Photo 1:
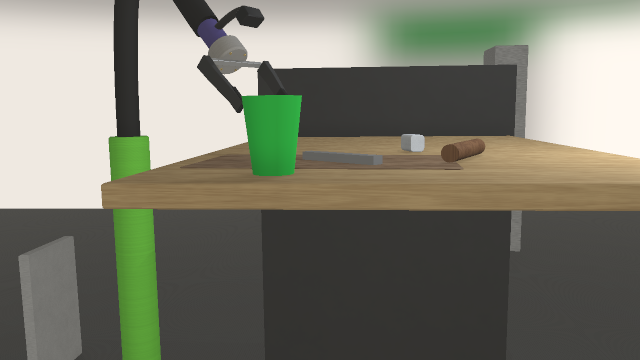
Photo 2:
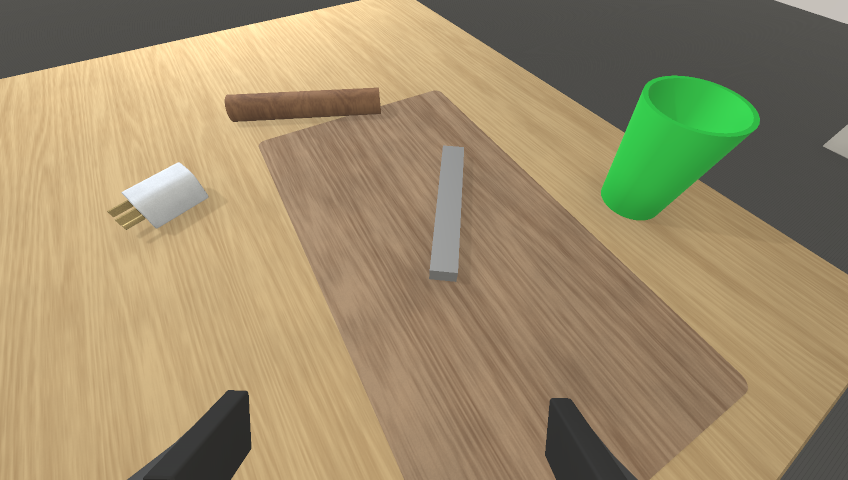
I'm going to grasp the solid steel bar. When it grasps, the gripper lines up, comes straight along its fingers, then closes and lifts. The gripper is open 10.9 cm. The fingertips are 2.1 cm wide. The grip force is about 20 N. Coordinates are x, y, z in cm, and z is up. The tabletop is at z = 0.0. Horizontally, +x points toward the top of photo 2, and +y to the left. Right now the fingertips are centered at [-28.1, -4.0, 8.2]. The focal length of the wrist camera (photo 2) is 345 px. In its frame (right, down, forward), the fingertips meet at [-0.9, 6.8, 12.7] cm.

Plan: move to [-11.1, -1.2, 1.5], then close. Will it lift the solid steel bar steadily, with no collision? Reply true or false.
false
